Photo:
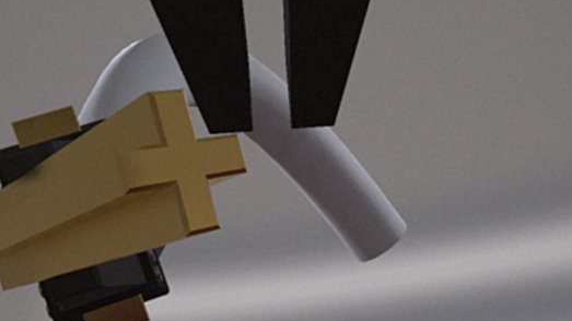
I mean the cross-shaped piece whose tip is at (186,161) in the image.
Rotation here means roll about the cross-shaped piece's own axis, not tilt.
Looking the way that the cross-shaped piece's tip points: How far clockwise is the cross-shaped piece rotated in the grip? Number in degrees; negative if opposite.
-5
